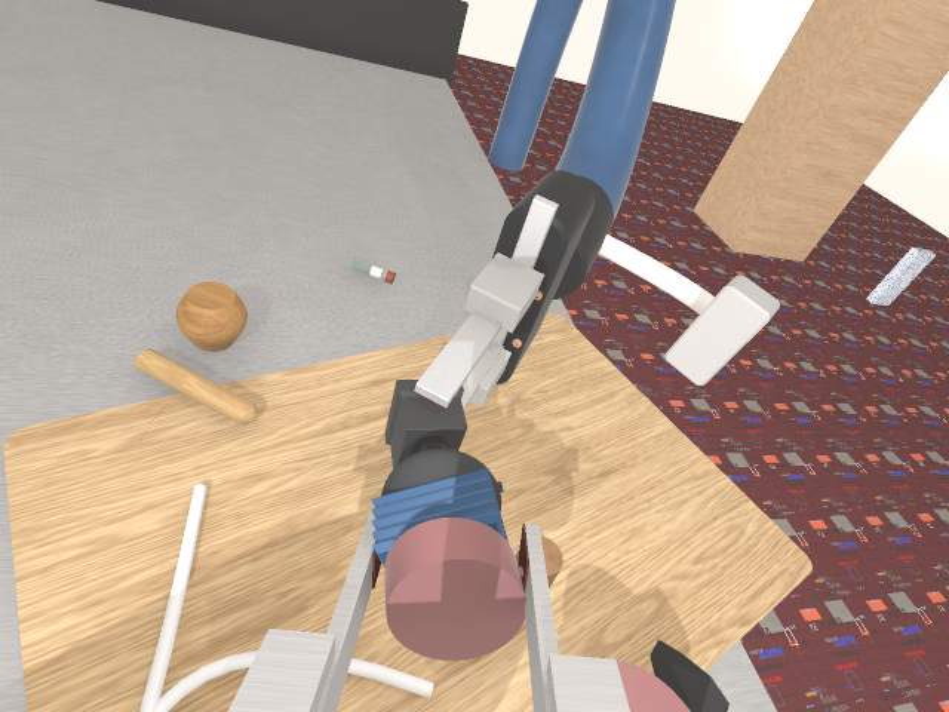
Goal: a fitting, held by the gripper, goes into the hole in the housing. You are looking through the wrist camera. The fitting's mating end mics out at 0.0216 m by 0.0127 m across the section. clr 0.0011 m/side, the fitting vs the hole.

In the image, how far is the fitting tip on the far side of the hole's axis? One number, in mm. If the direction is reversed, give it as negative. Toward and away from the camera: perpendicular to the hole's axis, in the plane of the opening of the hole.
-6
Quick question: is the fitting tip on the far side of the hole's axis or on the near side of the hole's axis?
Near side
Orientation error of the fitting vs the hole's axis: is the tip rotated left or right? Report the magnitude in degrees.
Right, 1 degree
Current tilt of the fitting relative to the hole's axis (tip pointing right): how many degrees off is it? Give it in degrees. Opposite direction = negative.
1
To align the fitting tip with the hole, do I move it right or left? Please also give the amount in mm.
Left, 2 mm
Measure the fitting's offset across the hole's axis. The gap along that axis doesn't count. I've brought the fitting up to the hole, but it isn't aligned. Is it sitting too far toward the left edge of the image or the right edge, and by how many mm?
The right edge, 2 mm
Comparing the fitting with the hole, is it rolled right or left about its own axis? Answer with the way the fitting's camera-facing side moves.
Left
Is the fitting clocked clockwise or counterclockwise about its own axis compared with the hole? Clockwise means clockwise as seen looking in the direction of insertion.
Counterclockwise
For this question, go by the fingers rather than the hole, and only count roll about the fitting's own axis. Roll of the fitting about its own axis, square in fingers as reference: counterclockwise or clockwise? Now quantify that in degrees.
Counterclockwise, 15 degrees
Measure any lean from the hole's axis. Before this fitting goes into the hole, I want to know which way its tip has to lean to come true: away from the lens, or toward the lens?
Toward the lens
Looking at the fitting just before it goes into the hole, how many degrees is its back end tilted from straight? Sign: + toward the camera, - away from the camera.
+11°
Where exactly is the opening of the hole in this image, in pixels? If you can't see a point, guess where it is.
[429, 453]
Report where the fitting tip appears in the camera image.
[435, 458]
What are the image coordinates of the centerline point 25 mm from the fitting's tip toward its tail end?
[443, 514]
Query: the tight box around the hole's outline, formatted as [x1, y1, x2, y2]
[408, 435, 451, 470]
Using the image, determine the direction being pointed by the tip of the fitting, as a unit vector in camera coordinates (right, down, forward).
[-0.16, -0.59, 0.79]
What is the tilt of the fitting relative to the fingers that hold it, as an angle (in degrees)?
23 degrees
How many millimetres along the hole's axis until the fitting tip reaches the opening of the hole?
6 mm
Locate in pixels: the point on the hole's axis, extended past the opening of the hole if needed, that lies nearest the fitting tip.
[432, 467]
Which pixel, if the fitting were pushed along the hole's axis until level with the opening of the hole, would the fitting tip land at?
[432, 443]
